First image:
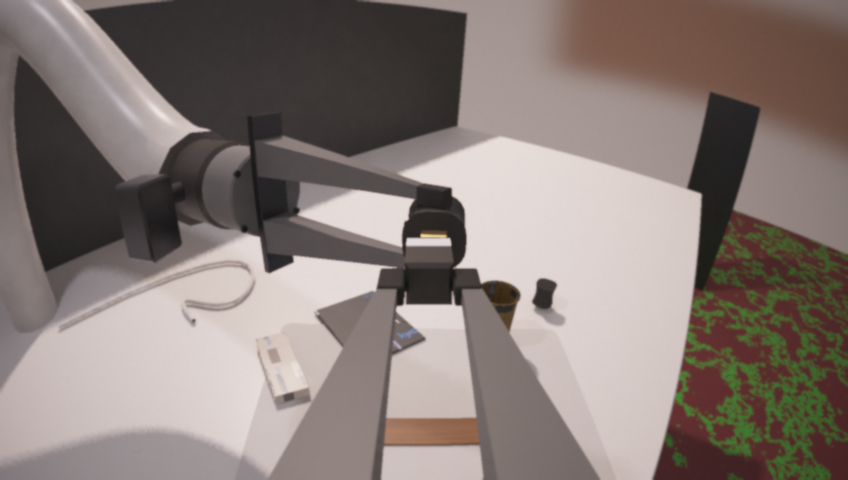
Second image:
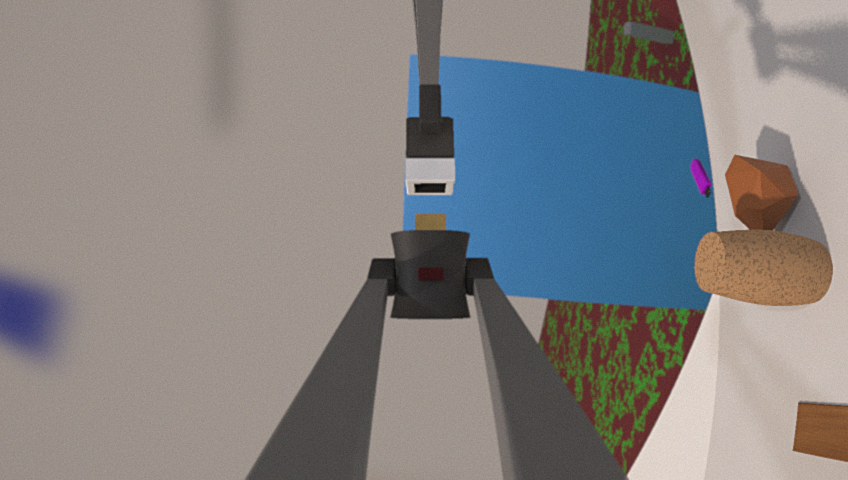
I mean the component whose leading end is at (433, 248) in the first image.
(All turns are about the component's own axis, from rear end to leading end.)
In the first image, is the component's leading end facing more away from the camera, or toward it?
Toward
